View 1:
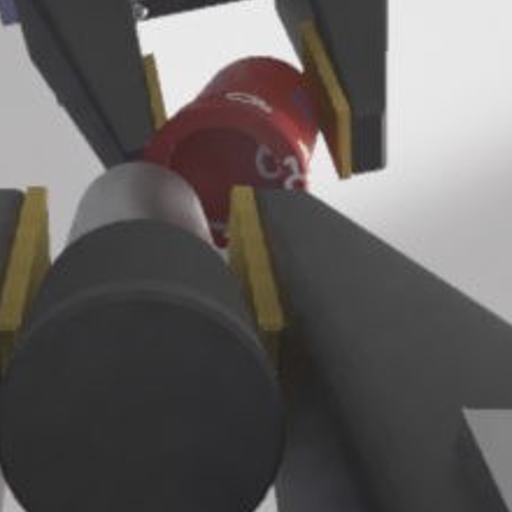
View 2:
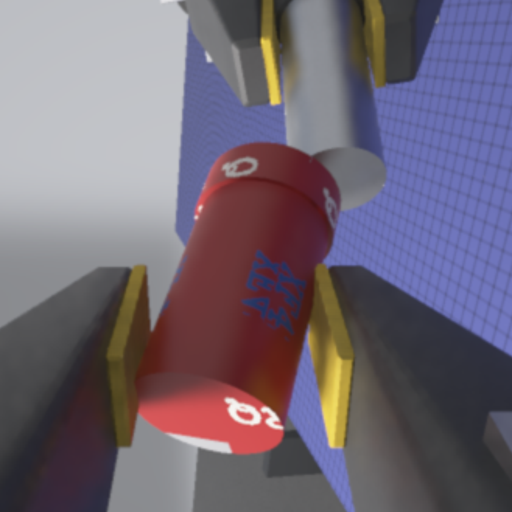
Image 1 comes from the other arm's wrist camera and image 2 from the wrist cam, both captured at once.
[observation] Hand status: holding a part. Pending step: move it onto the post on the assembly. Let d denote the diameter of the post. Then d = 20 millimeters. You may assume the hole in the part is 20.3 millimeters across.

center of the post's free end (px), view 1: (139, 225)
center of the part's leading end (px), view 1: (220, 189)
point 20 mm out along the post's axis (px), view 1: (139, 203)
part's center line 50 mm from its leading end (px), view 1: (258, 117)
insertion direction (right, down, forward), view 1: [-0.01, 0.23, -0.97]
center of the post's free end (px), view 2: (337, 181)
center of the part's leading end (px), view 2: (273, 195)
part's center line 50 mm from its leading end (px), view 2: (206, 410)
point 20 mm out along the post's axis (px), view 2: (346, 260)
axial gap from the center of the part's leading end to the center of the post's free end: 6 mm
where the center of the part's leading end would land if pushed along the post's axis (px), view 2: (272, 174)
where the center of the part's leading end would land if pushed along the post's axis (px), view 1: (223, 194)
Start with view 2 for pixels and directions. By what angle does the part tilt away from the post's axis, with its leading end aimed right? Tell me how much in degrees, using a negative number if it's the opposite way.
14
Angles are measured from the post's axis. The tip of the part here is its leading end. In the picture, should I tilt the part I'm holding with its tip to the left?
Yes
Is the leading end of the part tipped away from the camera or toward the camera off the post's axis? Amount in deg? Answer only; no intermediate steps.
away, 8°
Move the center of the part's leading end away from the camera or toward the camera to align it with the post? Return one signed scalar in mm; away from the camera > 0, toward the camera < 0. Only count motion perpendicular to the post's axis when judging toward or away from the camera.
4
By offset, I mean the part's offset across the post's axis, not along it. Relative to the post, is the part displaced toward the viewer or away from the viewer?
Toward the viewer
